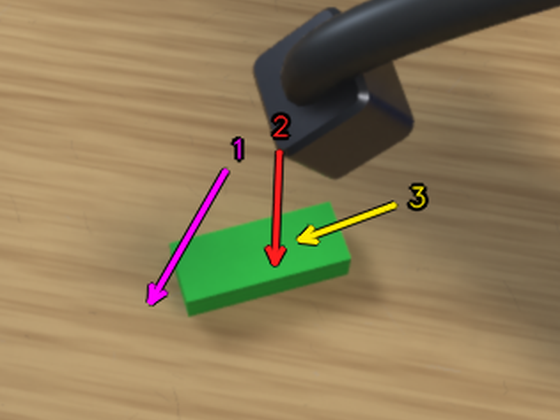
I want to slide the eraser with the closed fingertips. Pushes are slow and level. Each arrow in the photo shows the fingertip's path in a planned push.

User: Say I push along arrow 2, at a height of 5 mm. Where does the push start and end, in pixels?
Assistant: From (279, 152) to (275, 262)

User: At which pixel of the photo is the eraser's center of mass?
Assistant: (259, 258)

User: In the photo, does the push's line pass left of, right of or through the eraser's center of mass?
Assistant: Right of it

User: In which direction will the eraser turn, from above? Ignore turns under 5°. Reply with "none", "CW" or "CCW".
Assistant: CW
